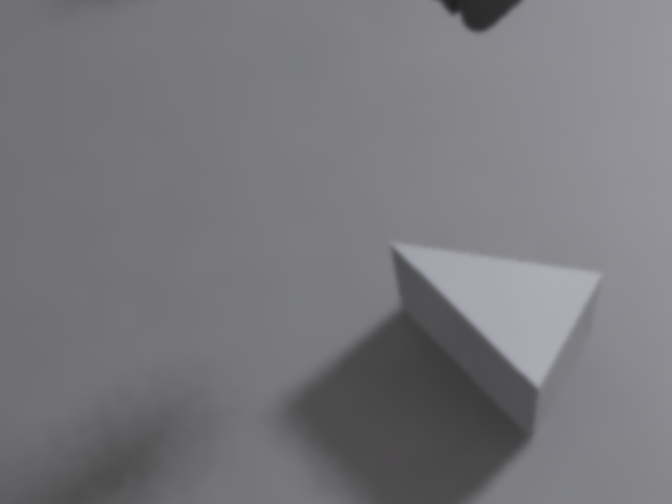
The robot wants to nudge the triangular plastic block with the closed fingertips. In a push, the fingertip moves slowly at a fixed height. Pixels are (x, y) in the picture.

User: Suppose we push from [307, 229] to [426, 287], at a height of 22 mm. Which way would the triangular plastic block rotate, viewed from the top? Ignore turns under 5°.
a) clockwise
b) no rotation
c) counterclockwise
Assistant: b
